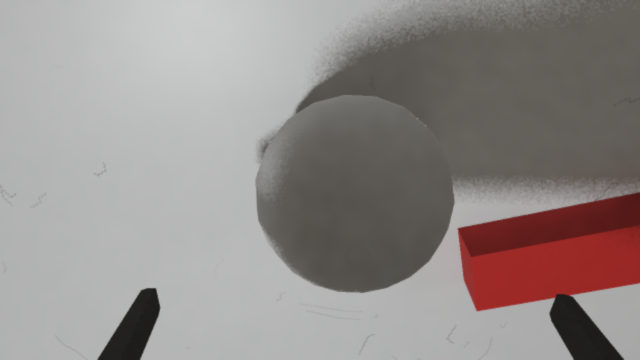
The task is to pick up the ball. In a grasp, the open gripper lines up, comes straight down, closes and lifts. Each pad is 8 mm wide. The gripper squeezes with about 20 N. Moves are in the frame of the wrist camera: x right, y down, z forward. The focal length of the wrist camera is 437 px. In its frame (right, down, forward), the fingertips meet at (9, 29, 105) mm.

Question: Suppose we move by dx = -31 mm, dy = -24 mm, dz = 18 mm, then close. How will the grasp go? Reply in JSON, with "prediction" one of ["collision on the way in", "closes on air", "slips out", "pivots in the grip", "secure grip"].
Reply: {"prediction": "collision on the way in"}

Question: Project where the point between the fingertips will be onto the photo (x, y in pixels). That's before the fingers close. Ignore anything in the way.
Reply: (241, 198)
